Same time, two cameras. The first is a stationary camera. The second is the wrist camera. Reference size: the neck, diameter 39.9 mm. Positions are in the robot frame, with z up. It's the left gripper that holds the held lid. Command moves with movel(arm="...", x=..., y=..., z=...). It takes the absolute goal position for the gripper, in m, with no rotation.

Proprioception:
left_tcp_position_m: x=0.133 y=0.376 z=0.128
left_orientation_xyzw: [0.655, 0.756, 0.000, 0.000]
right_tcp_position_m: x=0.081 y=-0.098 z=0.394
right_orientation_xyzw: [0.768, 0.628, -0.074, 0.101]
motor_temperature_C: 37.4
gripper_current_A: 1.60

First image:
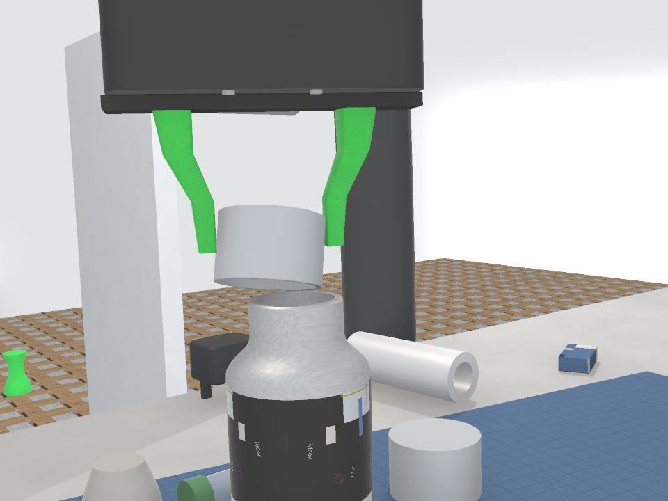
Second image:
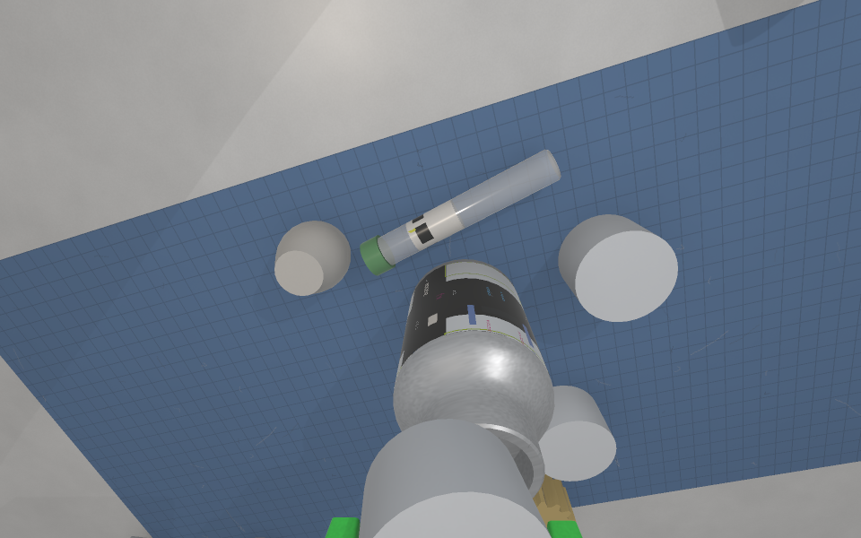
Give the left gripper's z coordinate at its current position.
0.128 m
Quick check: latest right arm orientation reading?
[0.768, 0.628, -0.074, 0.101]
